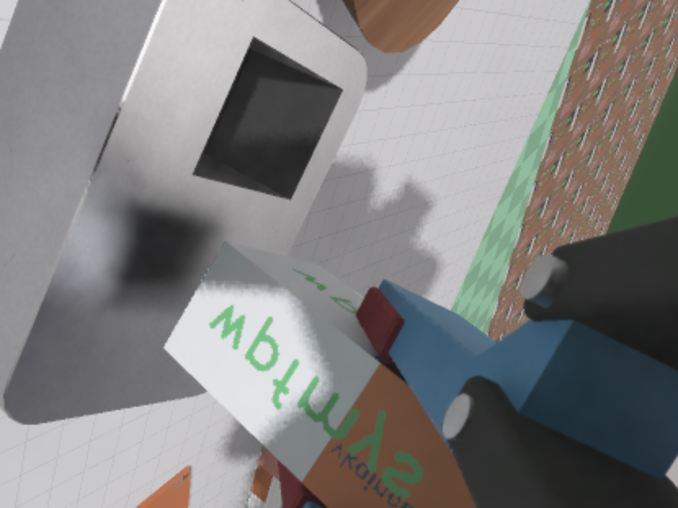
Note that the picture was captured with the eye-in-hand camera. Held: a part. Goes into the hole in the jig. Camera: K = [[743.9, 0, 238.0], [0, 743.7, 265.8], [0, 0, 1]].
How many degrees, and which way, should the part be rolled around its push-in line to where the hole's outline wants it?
2° counterclockwise.
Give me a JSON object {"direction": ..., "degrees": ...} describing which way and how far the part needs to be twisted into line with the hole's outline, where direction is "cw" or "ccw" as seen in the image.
{"direction": "ccw", "degrees": 2}
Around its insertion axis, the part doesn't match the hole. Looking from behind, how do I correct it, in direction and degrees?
Counter-clockwise by 2°
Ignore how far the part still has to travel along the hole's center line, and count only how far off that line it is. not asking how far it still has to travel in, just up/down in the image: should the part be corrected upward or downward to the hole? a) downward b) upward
b
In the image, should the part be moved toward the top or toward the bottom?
Top
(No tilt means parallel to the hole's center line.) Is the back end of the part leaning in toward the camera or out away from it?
toward
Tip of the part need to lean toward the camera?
Yes
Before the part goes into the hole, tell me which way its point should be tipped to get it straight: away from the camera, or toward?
Toward
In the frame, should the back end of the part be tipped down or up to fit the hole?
up
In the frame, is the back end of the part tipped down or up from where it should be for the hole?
down
